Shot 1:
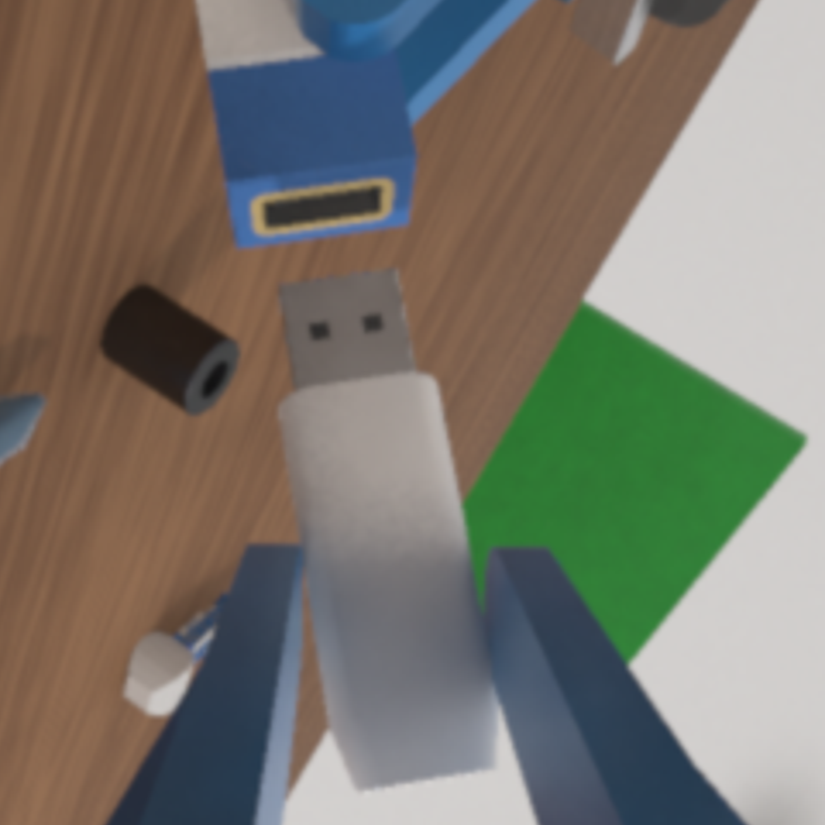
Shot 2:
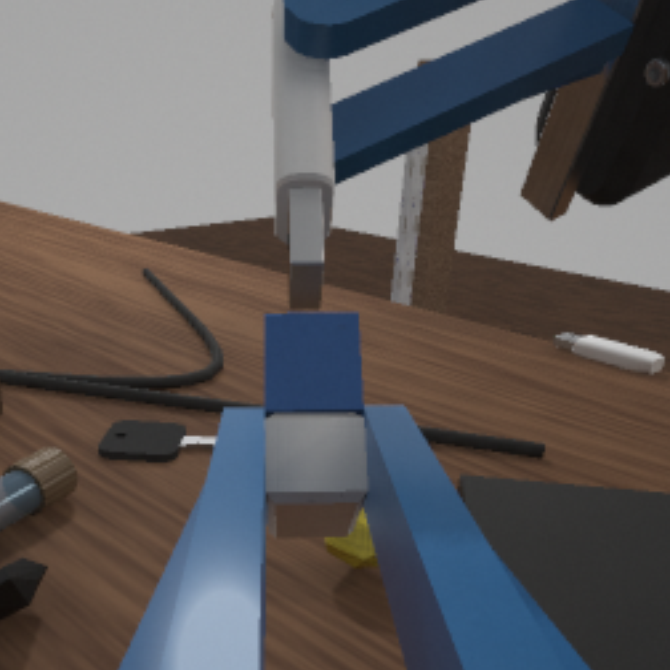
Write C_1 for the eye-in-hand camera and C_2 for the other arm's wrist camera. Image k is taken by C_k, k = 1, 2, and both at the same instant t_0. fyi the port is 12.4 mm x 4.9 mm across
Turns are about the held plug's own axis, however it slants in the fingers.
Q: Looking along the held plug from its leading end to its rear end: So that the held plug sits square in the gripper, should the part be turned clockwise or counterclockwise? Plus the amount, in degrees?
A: clockwise, 1 degree
